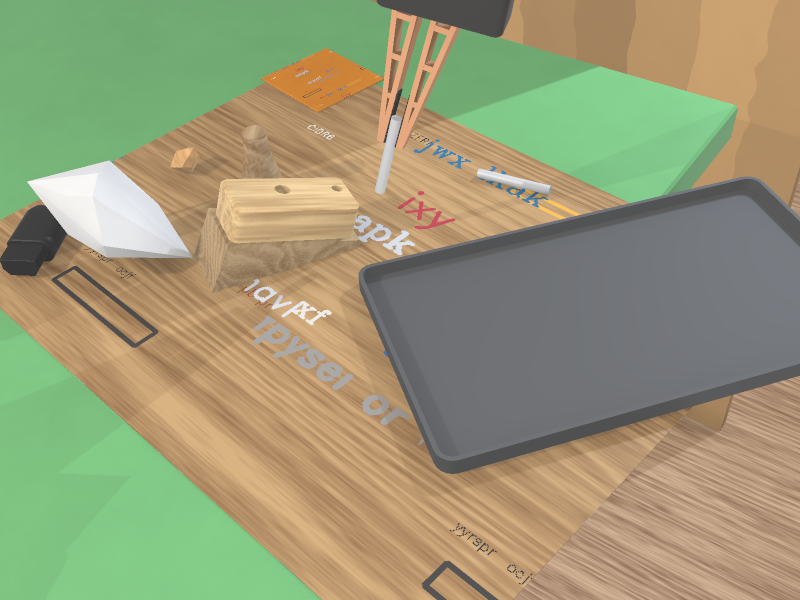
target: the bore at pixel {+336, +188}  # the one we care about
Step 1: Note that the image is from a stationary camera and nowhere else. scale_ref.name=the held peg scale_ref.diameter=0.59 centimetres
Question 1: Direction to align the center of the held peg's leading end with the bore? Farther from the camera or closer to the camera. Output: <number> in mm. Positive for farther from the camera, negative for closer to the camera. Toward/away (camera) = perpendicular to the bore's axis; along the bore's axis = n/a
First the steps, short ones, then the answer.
Leading end at [379, 190], bore at [336, 188]
Gap along the axis ≈ 11.8 mm
Pushed straight in, it lands at [375, 208]
Its miss has a component of 9.6 px closer to the camera
Scale that way ≈ 0.83 px/mm
Offset = 9.6 / 0.83 = 11.6 mm
=> 11.6
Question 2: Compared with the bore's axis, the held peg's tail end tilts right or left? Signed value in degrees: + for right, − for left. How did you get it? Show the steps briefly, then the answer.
Leading end at [379, 190]
30 mm back along its center line: [389, 147]
If it were straight, that would be at [391, 145]
The difference has a component of 1.4 px left
At about 1.79 px/mm, that's 1.4 / 1.79 = 0.8 mm
Its tail end leans asin(0.8 / 30) = 2° that way, so its leading end points right
=> -2
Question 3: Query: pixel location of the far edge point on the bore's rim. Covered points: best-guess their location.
[337, 185]
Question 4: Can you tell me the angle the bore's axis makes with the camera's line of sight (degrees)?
61°
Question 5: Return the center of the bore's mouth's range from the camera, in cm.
56.8 cm
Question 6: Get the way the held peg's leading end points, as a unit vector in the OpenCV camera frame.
[-0.20, 0.74, 0.64]
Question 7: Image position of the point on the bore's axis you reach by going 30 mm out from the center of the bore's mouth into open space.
[347, 143]
